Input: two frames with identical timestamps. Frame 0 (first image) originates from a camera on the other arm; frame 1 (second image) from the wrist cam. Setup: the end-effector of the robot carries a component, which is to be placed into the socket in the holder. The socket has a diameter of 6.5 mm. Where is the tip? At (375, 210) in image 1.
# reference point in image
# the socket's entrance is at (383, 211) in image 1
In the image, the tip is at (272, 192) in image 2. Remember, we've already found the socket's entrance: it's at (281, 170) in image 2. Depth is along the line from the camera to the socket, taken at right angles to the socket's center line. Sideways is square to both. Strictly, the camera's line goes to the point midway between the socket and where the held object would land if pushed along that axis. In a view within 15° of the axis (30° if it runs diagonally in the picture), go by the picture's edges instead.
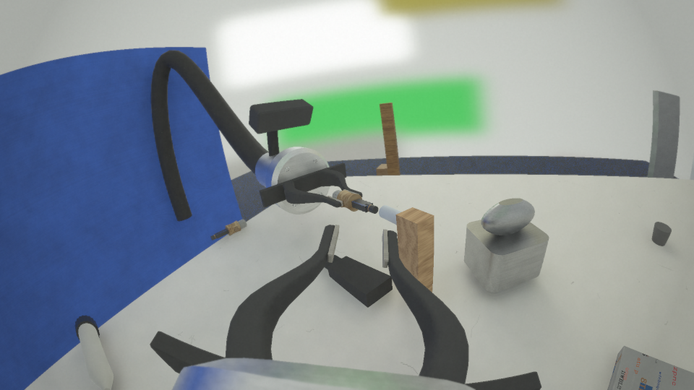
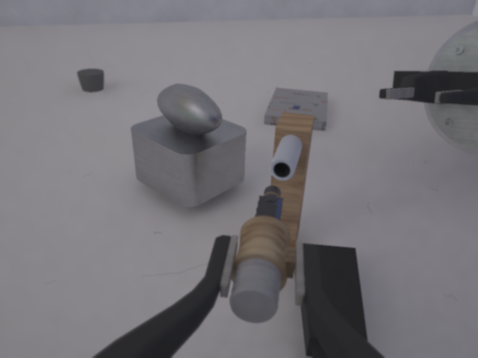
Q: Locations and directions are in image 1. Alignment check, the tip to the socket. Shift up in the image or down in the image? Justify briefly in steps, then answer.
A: Tip at (375, 210), socket at (383, 211)
Gap along the axis ≈ 11.8 mm
Pushed straight in, it lands at (385, 214)
Its miss has a component of 2.3 px down in the image
Scale that way ≈ 1.42 px/mm
Offset = 2.3 / 1.42 = 1.6 mm
Answer: Up

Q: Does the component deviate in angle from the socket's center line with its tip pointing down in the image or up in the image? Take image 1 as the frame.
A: Up

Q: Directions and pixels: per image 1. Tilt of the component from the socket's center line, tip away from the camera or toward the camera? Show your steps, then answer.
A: Tip at (375, 210)
50 mm back along its center line: (338, 196)
If it were straight, that would be at (343, 195)
The difference has a component of 3.7 px toward the camera
At about 0.94 px/mm, that's 3.7 / 0.94 = 3.9 mm
Its rear end leans asin(3.9 / 50) = 4° that way, so its tip points away from the camera
Answer: Away

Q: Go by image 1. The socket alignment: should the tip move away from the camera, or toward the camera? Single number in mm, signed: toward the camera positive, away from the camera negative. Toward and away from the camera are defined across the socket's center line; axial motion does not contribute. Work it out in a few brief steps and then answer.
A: Image 1: tip at (375, 210), socket at (383, 211)
Image 2: tip at (272, 192), socket at (281, 170)
Let g be the gap along the axis, d the offset away from image 1's camera, and s the offset downward in image 1
s ≈ 1.6 mm
In image 1 it looks 6.0 mm out along the axis: 0.67 g - 0.75 d + 0.01 s = 6.0
In image 2 it looks 8.4 mm out along the axis: 0.49 g + 0.68 d + 0.55 s = 8.4
Solving: g = 11.8 mm, d = 2.6 mm
Answer: 2.6
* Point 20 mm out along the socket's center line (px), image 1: (367, 204)
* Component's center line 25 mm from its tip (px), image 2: (265, 236)
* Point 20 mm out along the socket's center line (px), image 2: (271, 198)
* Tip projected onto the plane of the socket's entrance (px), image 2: (278, 176)

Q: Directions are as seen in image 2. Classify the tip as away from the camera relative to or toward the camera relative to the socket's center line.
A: Away

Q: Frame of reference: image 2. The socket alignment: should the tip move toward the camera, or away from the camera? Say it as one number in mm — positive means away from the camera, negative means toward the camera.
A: -3.0
